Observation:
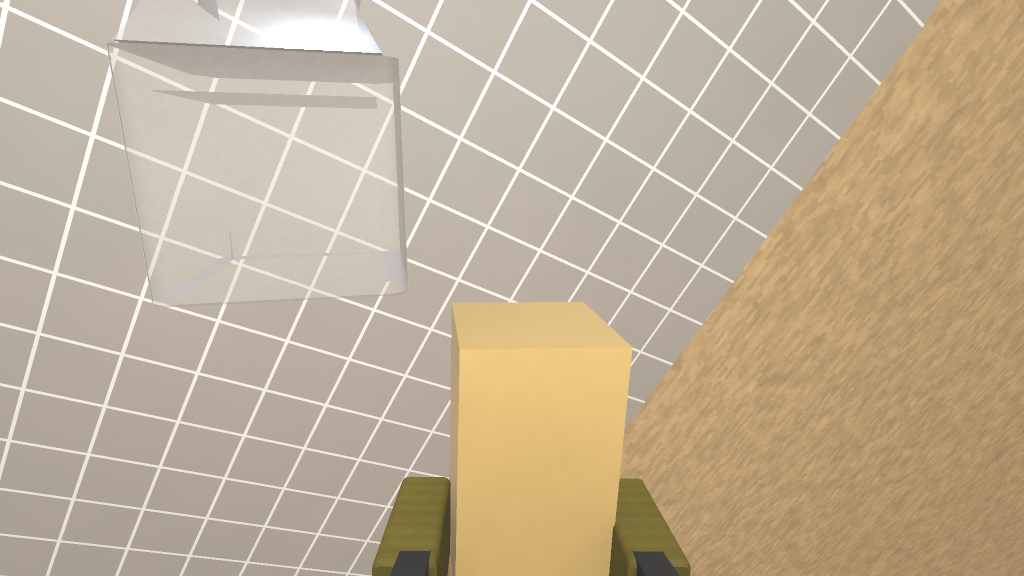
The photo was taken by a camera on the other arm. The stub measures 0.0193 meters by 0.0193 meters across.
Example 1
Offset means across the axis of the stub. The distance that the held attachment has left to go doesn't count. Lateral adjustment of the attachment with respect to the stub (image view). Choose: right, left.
Right

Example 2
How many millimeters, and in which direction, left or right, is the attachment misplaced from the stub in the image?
28 mm, left

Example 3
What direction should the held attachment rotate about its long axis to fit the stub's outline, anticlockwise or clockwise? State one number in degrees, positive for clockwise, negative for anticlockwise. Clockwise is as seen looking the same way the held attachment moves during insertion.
5

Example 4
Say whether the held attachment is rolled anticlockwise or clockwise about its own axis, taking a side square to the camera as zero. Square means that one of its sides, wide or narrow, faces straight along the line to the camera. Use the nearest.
clockwise

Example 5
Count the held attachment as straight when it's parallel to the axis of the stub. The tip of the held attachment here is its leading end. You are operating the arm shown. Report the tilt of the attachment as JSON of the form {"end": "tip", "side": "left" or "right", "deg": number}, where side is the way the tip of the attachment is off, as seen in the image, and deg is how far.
{"end": "tip", "side": "right", "deg": 2}

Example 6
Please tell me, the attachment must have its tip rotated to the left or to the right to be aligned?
To the left.

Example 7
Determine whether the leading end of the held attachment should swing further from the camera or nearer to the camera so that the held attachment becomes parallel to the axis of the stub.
nearer

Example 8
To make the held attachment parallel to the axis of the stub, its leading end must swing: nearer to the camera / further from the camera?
nearer

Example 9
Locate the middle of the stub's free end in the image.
(531,322)

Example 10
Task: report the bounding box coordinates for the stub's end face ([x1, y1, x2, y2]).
[451, 302, 632, 349]

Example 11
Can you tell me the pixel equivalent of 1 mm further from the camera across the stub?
2.8

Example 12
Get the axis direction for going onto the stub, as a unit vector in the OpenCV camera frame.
[-0.04, 0.97, 0.23]

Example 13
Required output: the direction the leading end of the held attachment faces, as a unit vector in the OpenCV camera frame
[-0.01, 0.96, 0.27]

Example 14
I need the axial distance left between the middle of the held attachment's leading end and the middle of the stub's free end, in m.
0.005 m

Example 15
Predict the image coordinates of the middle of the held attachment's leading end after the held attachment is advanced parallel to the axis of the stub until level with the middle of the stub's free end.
(303,316)
